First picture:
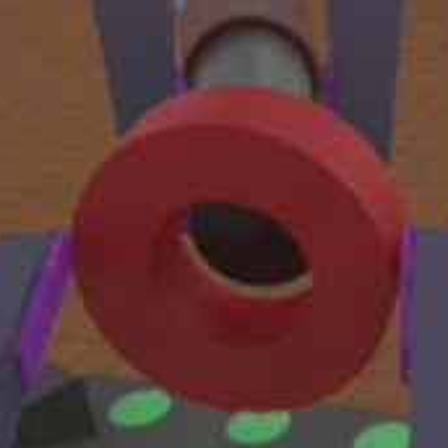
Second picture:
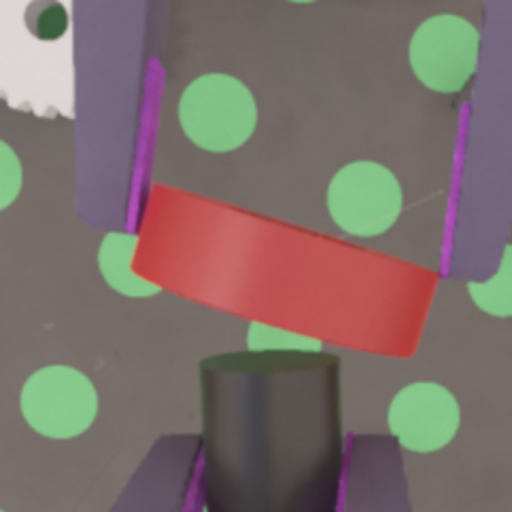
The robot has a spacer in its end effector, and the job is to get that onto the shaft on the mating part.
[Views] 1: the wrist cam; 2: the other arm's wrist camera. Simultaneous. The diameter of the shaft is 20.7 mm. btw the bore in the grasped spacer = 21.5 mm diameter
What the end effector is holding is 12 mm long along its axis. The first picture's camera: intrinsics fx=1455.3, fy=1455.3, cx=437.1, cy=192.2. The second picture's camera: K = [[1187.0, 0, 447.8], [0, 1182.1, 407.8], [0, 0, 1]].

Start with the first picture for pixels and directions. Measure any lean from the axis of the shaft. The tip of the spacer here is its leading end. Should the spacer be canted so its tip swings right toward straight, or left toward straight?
Left

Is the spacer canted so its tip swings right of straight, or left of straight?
Right

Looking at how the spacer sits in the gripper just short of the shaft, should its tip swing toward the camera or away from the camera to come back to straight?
Its tip should swing 4° away from the camera.

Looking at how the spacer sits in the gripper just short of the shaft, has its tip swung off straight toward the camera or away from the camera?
Its tip has swung 4° toward the camera.

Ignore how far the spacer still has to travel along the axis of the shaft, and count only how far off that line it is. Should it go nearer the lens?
No

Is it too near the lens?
Yes

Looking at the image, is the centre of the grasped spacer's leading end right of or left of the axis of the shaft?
left

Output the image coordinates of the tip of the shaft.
(264, 220)

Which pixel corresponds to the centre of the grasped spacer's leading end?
(256, 229)

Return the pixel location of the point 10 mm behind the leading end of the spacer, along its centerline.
(234, 266)

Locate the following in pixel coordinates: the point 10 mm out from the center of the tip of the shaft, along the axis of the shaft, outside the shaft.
(267, 250)

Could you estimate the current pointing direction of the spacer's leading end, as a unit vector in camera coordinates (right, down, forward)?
[0.17, -0.45, 0.88]

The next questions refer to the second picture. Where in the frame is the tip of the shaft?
(270, 360)

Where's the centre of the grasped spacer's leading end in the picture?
(274, 312)

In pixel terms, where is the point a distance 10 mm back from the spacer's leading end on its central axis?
(294, 245)

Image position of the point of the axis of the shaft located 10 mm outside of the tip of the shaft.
(267, 292)

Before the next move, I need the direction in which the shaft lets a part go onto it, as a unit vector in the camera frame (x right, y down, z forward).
[0.01, 0.98, 0.21]

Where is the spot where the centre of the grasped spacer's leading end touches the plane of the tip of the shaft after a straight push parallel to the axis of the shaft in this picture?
(276, 362)

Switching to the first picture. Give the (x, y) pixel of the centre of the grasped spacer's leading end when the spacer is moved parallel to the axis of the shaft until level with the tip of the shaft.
(254, 207)

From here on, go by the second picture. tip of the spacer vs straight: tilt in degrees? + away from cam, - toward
-2°

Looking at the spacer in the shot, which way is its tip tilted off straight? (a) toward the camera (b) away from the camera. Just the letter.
a
